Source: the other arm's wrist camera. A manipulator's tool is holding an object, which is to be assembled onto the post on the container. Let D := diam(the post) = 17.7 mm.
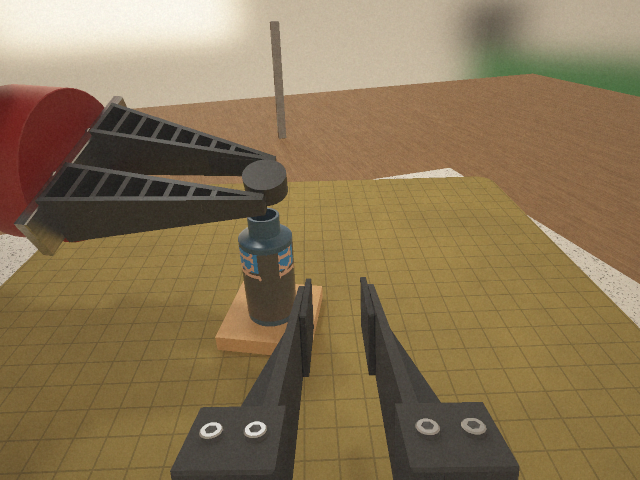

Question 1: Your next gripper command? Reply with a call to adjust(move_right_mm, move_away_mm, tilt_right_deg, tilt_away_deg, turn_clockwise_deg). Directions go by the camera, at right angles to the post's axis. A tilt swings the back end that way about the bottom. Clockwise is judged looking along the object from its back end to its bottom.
adjust(-3.3, 4.0, 3, 21, 0)
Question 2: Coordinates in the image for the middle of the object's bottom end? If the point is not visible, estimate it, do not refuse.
(266, 190)
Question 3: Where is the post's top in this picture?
(262, 214)
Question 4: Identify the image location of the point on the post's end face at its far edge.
(262, 207)
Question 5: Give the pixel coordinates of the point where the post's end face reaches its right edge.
(279, 213)
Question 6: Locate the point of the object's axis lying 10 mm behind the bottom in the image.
(264, 176)
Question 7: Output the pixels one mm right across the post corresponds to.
1.9
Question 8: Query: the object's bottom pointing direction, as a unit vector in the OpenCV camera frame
[0.02, 0.61, 0.79]
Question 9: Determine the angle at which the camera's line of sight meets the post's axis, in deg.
62°
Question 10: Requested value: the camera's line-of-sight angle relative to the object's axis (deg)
45°
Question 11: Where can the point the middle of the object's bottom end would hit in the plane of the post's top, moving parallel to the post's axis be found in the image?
(269, 217)
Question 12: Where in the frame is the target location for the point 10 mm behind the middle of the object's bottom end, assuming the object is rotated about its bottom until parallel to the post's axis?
(265, 172)
